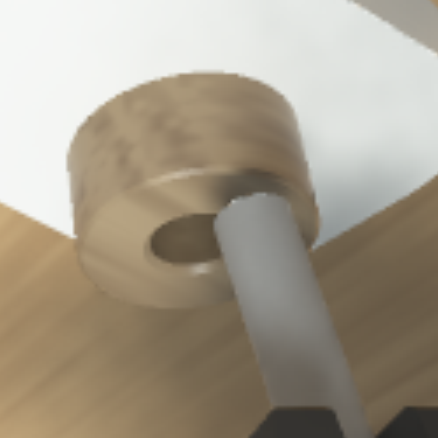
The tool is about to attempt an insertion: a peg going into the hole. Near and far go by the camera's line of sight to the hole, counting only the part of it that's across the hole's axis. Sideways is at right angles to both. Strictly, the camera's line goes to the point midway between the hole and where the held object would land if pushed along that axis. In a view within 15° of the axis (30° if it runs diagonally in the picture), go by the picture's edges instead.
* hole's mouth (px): (195, 244)
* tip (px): (249, 210)
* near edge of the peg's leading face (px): (246, 194)
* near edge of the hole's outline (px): (190, 219)
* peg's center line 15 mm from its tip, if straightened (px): (279, 363)
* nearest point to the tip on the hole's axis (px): (202, 281)
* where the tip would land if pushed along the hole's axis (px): (241, 172)

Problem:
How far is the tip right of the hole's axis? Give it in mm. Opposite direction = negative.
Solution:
4.4

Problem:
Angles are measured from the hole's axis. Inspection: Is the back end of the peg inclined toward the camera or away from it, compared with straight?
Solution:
The back end is inclined 4° away from the camera.

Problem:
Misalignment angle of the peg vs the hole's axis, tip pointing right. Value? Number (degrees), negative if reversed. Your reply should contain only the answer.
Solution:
-6

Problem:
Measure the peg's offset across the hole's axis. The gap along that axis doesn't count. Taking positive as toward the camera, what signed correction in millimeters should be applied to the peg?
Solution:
-8.5 mm

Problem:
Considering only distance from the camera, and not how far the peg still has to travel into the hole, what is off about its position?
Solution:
It is too close to the camera
